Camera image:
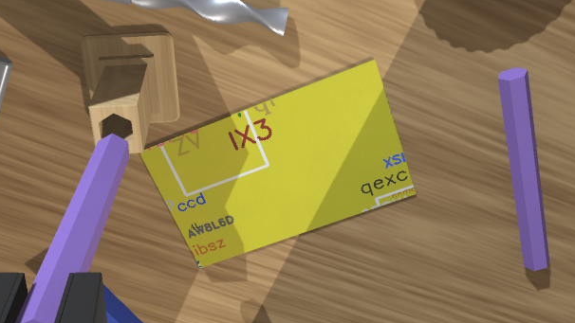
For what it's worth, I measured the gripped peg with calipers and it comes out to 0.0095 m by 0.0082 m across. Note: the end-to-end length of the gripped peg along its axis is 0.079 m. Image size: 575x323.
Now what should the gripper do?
Tilt the gripped peg's rear end 3° to the right, pivoting on its tip. Twist it 3° anticlockwise, as seen from its rear end. Shift the gripped peg 0.8 mm to the left and 0.8 mm nearer to the camera. Then guide it straight in.
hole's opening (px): (116, 130)
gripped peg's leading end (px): (113, 149)
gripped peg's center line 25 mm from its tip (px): (95, 193)
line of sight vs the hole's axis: 25°
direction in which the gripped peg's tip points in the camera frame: [0.05, -0.55, 0.83]
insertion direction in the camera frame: [0.00, -0.55, 0.84]
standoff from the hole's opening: 9.9 mm
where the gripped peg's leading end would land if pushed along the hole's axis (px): (118, 134)
